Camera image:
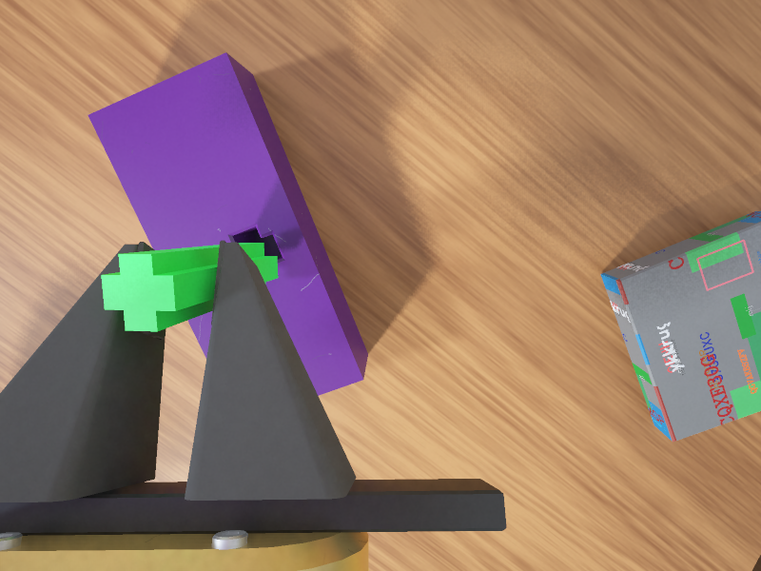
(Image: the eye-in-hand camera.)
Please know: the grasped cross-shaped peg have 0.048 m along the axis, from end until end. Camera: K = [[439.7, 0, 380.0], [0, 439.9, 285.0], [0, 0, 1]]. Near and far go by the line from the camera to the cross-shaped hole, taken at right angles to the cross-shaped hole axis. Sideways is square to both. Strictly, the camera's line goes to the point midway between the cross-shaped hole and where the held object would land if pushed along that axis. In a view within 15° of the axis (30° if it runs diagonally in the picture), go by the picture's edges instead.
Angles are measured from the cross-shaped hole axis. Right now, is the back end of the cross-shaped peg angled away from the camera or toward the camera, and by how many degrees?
Away from the camera, 4 degrees

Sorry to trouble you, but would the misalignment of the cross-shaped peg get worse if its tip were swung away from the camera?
No

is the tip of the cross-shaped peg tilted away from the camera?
no

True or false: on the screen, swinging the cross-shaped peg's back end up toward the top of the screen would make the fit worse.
True

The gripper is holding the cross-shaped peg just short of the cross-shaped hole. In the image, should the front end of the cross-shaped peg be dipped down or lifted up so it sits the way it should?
up

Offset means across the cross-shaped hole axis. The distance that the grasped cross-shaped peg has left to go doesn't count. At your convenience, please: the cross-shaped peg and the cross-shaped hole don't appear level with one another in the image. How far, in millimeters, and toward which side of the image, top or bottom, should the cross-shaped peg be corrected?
Toward the top, 3.0 mm

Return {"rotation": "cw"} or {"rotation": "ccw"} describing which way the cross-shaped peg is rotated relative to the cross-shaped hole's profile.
{"rotation": "cw"}

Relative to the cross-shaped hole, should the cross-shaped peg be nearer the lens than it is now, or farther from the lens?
Farther

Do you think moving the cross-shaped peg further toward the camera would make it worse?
Yes

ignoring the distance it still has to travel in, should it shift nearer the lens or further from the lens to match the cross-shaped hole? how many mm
further from the lens, 1.0 mm
